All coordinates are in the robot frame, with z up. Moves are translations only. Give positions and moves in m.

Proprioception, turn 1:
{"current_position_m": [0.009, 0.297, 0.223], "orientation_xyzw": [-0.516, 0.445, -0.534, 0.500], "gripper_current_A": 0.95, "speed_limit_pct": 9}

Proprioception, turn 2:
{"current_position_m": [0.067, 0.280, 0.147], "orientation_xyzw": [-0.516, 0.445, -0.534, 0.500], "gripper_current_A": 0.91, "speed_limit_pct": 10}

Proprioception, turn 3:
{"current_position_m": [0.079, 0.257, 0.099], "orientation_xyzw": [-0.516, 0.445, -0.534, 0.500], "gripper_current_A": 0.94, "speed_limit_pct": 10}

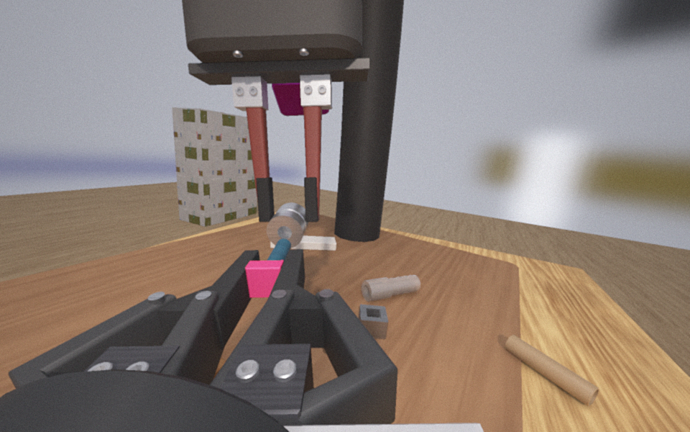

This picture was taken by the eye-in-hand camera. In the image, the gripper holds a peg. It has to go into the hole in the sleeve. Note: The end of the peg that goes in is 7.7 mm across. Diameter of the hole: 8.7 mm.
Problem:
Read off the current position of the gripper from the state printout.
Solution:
[0.079, 0.257, 0.099]

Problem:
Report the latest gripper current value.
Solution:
0.94 A

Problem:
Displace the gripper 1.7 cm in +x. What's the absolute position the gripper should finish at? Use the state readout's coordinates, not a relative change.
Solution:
[0.096, 0.257, 0.099]
